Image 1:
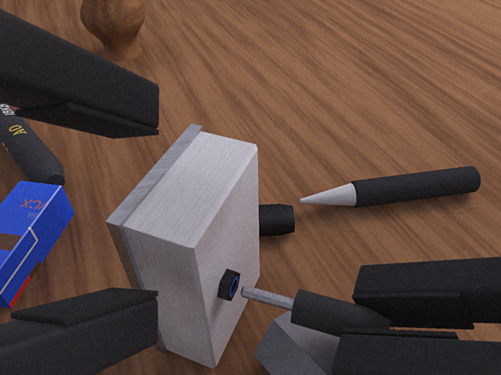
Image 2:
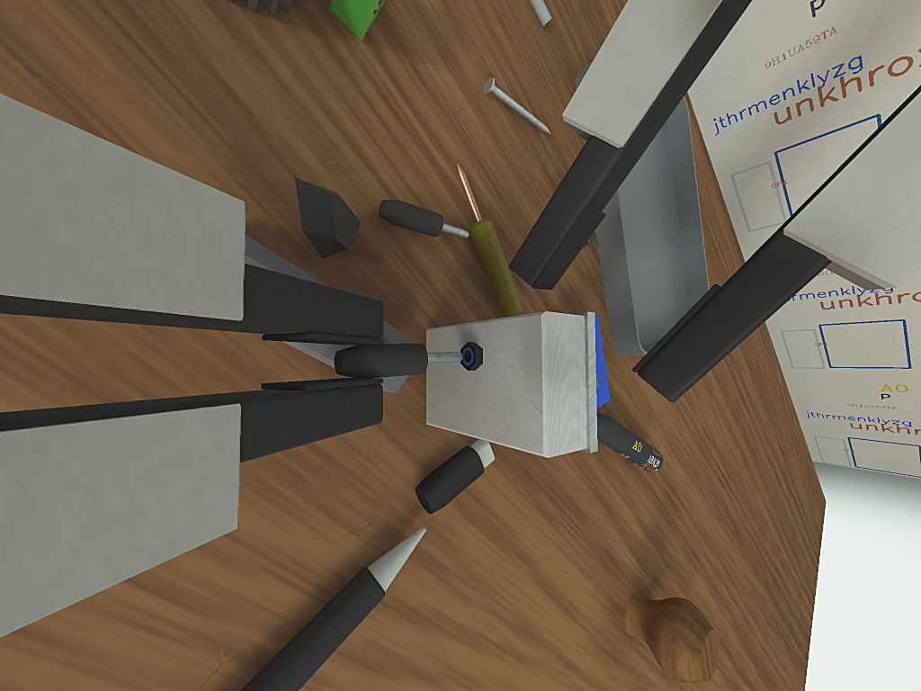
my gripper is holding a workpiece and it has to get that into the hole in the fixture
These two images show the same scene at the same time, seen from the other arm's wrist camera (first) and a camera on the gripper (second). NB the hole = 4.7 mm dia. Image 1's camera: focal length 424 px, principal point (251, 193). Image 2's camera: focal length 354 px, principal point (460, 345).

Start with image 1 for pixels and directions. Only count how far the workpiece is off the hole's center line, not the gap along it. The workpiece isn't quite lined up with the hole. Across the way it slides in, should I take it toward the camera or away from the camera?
toward
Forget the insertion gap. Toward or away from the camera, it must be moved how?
Toward the camera
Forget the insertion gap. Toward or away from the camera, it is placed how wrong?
Too far away from the camera
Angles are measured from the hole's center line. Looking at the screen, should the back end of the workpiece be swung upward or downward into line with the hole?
downward
